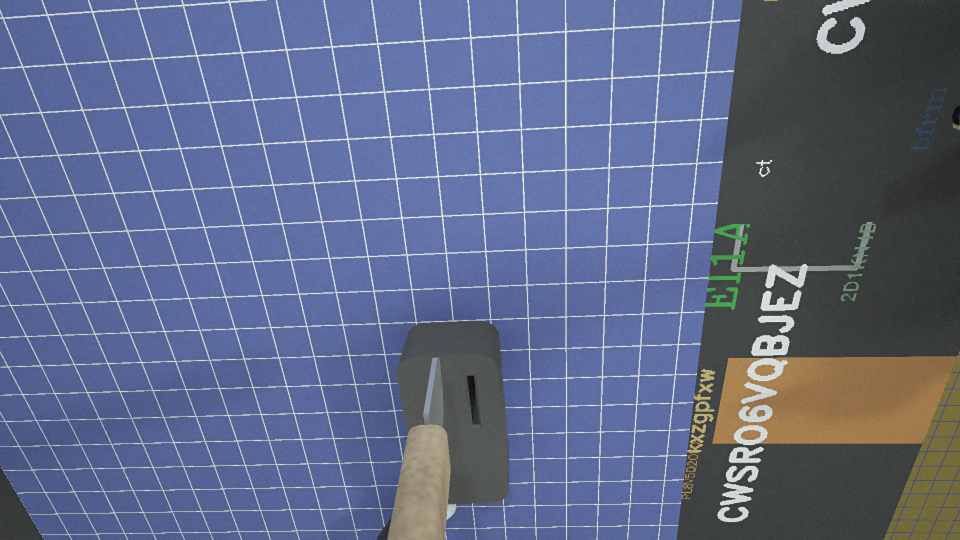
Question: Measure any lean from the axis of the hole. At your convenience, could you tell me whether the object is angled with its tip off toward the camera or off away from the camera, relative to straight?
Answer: Away
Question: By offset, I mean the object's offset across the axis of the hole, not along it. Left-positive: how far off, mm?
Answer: 12.9 mm
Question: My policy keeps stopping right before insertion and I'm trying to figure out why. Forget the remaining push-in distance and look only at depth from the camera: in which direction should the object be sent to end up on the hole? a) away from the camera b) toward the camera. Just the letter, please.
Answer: a
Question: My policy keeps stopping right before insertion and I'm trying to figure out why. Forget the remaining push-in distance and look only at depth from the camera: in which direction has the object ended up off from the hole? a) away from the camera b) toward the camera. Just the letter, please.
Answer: b
